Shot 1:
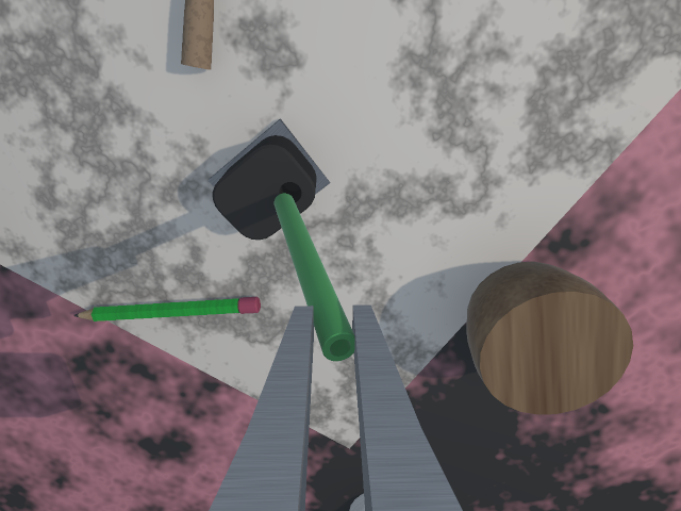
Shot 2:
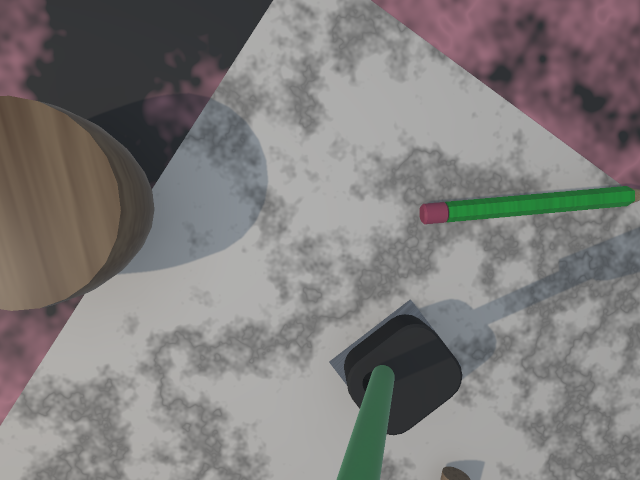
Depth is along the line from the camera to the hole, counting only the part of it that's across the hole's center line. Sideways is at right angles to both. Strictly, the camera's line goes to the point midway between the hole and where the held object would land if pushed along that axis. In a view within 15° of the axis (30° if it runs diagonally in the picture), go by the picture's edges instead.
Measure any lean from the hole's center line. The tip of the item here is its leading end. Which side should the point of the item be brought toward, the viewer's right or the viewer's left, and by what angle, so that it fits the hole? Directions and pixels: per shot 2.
The viewer's left, 12°
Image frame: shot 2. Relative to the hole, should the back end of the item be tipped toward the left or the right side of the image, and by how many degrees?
Toward the right side, 12 degrees
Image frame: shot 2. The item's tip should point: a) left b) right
a
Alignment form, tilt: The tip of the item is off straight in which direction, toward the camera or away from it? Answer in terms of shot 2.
The tip is off straight by 7° away from the camera.
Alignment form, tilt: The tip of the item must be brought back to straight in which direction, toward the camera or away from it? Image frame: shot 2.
The tip must be brought back 7° toward the camera.
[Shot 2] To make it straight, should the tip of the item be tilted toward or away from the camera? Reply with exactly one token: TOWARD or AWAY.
TOWARD
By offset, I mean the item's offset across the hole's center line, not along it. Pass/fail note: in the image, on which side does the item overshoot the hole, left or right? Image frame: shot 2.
Right
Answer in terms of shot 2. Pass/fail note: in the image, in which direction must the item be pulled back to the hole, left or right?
Left
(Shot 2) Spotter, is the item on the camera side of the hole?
Yes
